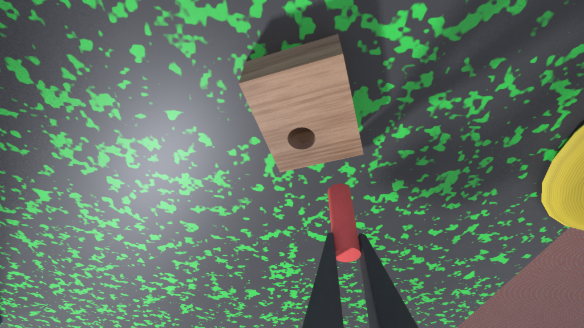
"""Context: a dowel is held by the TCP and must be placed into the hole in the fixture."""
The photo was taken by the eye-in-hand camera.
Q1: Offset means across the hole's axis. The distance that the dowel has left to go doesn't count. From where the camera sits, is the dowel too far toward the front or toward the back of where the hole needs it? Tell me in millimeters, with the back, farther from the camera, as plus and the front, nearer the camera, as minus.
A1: +31 mm
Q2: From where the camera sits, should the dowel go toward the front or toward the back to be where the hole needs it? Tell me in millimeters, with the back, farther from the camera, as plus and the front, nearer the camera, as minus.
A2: -31 mm
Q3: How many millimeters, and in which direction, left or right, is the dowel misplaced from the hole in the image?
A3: 14 mm, right
